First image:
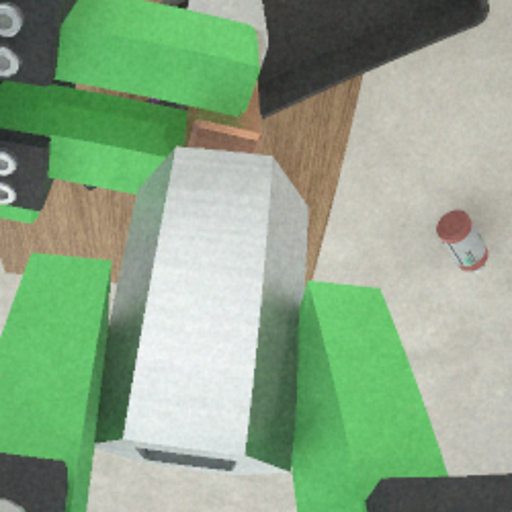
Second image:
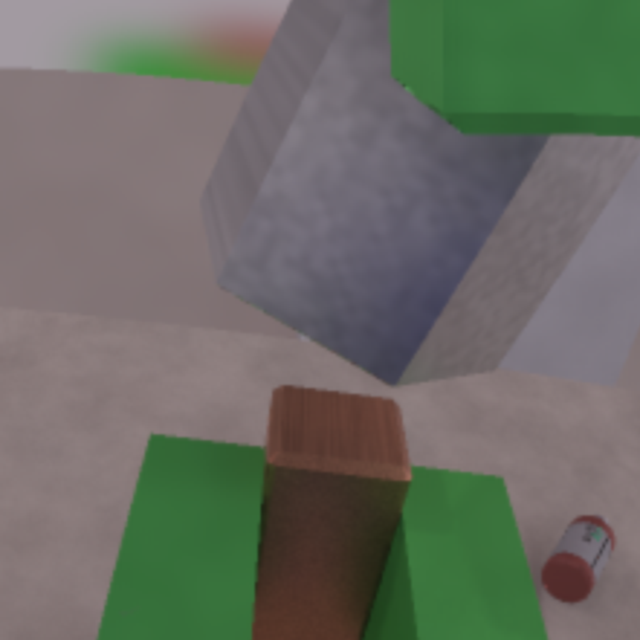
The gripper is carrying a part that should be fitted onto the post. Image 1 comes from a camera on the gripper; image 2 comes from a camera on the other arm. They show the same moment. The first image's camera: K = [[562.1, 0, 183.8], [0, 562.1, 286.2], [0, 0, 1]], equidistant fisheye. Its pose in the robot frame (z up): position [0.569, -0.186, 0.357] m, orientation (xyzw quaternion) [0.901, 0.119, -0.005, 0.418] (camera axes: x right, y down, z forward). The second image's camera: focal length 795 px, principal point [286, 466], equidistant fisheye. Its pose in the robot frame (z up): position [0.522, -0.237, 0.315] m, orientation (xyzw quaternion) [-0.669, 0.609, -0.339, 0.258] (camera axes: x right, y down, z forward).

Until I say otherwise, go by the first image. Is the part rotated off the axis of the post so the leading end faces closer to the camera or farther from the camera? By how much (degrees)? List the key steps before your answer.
If it were straight, the part would be seen about 40° from end-on
It's seen about 56° from end-on
Its rear end leans 56 - 40 = 16° farther from the camera, so its leading end points closer to the camera
Answer: 16° closer
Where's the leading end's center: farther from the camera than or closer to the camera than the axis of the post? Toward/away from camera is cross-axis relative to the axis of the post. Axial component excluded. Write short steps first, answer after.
The first image: leading end at [222, 196], post at [220, 157]
The second image: leading end at [344, 285], post at [340, 422]
Let g be the gap along the axis, d the offset away from the first image's camera, and s the offset to the right in the first image
s ≈ 0.5 mm
In the first image it looks 6.4 mm out along the axis: 0.59 g + 0.81 d = 6.4
In the second image it looks 11.1 mm out along the axis: 0.84 g + 0.21 d + 0.5 s = 11.1
Solving: g = 13.4 mm, d = -1.8 mm
Answer: closer
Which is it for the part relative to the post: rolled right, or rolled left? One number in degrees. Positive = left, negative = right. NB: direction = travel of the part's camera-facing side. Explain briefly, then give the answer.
Across its leading end, its midline runs from [143, 188] to [303, 205]
Matched to the post, that would run from [143, 178] to [298, 214]
So it's rolled about 13° left
Answer: 13
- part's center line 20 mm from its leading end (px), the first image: [208, 308]
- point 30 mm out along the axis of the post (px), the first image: [217, 279]
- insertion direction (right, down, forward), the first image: [0.06, -0.76, 0.65]
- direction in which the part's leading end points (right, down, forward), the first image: [0.14, -0.90, 0.41]
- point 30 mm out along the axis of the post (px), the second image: [406, 93]
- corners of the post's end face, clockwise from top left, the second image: [283, 384], [393, 398], [403, 465], [280, 450]
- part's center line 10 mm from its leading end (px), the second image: [402, 182]
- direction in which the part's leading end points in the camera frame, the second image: [-0.41, 0.71, 0.57]
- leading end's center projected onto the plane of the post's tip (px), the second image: [319, 420]
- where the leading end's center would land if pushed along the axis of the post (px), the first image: [223, 148]
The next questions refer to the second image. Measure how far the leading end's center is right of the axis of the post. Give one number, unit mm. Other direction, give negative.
-1.9
